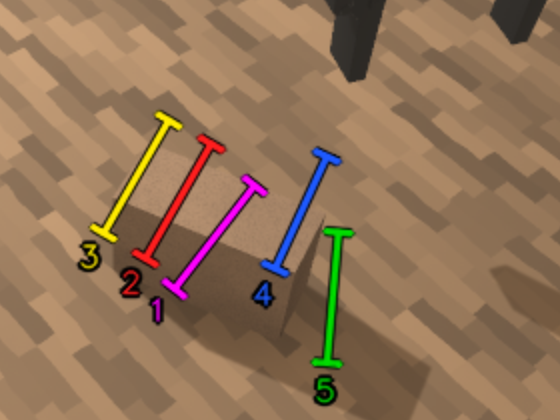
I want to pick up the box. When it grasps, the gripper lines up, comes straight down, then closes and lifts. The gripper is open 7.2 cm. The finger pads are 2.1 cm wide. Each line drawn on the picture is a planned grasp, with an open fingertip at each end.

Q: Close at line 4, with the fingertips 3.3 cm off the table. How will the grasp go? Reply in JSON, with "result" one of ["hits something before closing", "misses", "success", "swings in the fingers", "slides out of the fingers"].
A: {"result": "hits something before closing"}
